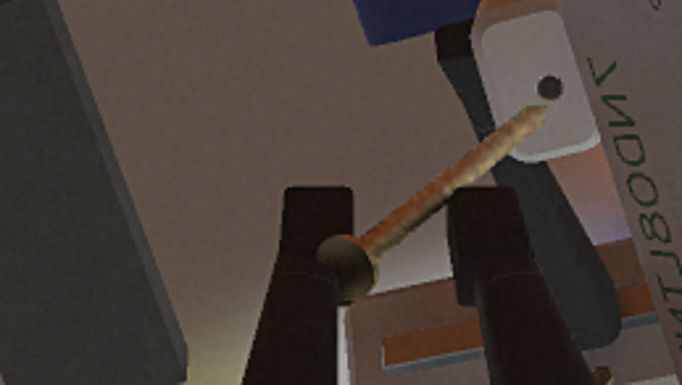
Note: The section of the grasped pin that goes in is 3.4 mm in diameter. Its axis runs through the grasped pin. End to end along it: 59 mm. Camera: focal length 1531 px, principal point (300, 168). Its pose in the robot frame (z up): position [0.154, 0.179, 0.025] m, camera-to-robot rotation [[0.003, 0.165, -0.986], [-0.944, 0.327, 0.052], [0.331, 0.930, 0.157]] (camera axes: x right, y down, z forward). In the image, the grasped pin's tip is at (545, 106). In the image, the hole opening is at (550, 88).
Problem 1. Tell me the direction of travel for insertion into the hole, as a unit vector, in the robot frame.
[-0.96, -0.25, -0.13]
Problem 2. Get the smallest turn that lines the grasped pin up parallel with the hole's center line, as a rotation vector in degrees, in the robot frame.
[4, -6, -18]
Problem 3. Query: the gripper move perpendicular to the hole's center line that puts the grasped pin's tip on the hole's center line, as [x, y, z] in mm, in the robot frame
[-0.2, 0.2, 1.2]
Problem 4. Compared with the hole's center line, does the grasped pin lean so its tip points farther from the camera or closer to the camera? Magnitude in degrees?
closer, 2 degrees
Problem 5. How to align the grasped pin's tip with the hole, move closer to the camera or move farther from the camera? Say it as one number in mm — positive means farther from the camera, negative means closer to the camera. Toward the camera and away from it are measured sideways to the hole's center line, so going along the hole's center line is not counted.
1.2
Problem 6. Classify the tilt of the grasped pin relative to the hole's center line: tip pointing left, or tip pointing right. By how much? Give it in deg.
right, 19 degrees
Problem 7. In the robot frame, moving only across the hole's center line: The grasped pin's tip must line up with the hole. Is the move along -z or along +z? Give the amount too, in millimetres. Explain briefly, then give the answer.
Move right ≈ 0.3 mm, along [0.17, -0.89, 0.42]
Move farther from the camera ≈ 1.2 mm, along [-0.23, 0.38, 0.90]
z: 0.3 × 0.42 + 1.2 × 0.9 = 1.2 mm
=> +z, 1.2 mm
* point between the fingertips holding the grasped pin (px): (399, 211)
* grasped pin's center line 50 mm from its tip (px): (383, 238)
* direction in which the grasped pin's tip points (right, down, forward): [0.50, -0.33, 0.80]
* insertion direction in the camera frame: [0.19, -0.37, 0.91]
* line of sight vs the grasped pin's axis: 28 degrees
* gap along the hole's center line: 11.7 mm
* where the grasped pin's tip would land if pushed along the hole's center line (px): (549, 80)
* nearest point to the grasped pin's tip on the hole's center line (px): (546, 114)
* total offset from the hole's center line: 1.3 mm
